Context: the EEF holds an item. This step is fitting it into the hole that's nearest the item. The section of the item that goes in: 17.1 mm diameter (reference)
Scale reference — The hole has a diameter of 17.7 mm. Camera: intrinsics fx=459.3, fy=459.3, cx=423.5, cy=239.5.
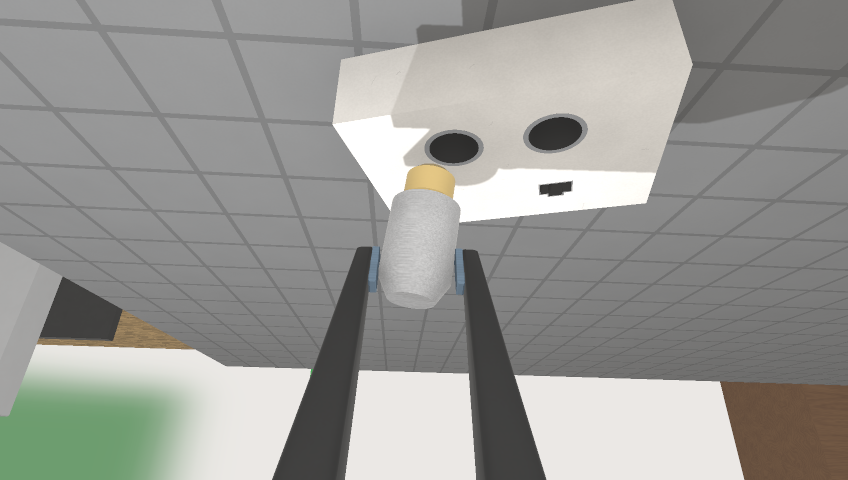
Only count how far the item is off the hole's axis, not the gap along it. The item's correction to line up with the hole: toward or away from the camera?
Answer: Toward
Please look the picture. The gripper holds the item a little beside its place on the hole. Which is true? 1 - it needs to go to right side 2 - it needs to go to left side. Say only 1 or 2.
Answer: 1
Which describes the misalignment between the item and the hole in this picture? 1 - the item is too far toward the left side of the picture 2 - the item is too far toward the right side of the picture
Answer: 1
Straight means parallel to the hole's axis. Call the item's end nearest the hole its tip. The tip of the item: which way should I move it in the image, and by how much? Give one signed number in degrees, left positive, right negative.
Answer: 7°
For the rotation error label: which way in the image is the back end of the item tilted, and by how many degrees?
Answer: Left, 7°
